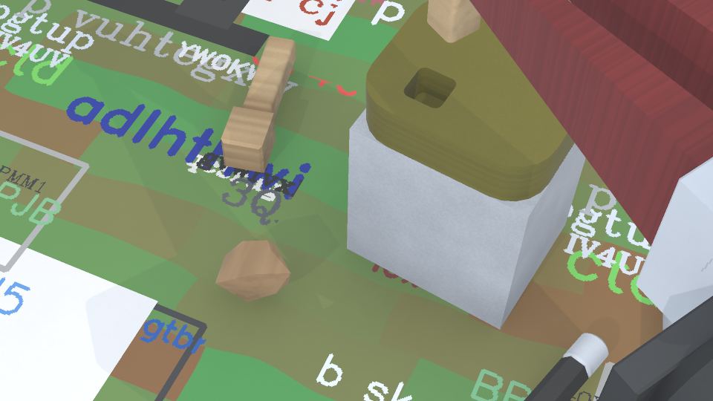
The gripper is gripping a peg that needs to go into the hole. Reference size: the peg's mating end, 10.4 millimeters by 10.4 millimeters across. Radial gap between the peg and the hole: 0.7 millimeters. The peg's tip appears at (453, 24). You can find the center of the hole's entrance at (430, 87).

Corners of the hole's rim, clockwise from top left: (422, 65), (459, 82), (438, 110), (400, 93)
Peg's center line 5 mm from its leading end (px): (454, 10)
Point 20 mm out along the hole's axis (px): (433, 37)
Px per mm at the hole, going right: 3.6
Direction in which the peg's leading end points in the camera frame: [0.00, 0.58, 0.82]
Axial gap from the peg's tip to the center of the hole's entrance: 24.5 mm
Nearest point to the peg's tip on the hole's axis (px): (433, 25)
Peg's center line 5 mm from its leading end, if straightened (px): (454, 11)
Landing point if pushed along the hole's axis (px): (447, 86)

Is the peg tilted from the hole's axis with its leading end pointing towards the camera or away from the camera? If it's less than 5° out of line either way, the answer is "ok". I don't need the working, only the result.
ok

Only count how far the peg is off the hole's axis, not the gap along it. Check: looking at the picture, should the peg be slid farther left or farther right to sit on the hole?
Farther left

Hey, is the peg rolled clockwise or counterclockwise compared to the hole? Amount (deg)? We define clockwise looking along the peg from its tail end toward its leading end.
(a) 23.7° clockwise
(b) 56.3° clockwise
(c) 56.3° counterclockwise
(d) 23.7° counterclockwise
a

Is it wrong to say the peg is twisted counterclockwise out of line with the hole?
Yes

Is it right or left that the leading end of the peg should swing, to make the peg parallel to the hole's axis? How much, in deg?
0.8° right

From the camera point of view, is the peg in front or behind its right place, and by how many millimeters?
Behind, 0.7 mm
